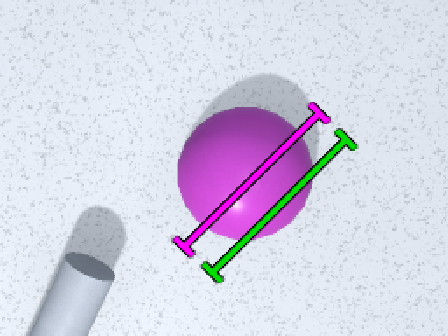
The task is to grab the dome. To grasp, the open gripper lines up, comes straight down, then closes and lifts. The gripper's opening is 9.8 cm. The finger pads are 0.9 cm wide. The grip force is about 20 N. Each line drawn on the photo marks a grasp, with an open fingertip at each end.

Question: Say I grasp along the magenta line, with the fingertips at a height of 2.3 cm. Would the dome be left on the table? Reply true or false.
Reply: true
